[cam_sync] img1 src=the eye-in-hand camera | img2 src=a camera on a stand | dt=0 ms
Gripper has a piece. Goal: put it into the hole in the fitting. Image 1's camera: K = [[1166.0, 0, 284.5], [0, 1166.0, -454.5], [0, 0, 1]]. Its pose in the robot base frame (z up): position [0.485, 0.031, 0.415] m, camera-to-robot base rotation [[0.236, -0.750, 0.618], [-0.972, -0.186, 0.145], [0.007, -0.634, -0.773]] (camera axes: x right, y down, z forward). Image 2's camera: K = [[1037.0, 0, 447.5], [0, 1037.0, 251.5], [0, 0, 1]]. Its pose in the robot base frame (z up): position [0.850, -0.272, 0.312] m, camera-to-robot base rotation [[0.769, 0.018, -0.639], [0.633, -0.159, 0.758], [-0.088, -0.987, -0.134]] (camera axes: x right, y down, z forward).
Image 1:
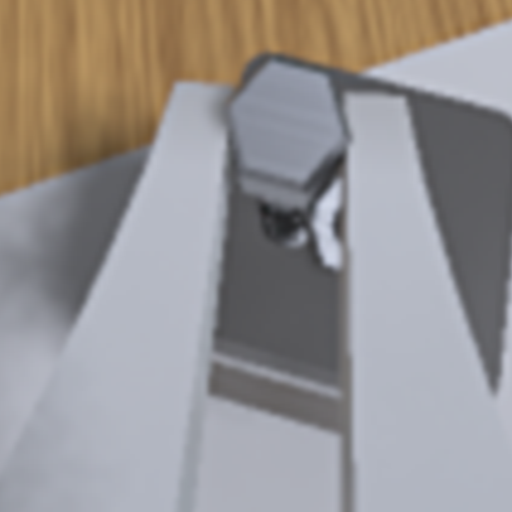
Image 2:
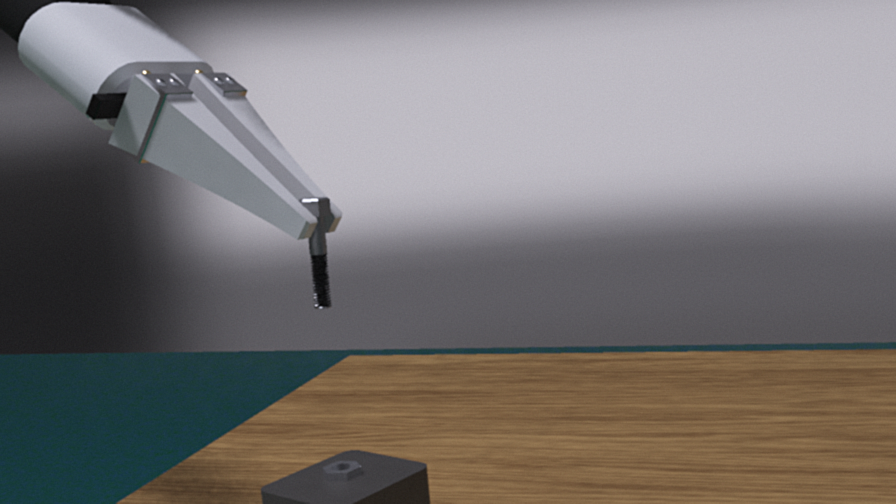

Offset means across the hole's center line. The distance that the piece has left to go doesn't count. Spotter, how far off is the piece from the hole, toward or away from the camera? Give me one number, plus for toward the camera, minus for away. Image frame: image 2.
-16.5 mm

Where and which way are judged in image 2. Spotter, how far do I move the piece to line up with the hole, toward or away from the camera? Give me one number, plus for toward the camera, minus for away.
+16.5 mm

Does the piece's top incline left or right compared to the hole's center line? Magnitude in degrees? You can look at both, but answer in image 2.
right, 1°
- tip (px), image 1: (288, 215)
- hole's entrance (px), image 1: (355, 225)
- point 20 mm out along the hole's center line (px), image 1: (361, 204)
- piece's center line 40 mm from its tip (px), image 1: (287, 140)
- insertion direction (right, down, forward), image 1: [-0.01, 0.63, 0.77]
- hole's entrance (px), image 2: (341, 466)
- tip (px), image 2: (323, 307)
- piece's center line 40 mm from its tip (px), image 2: (315, 217)
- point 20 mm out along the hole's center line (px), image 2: (336, 422)
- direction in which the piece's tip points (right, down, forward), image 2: [0.07, 0.99, 0.13]
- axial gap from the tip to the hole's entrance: 68.0 mm
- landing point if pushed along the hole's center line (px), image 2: (338, 455)
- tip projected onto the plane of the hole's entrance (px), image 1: (284, 285)
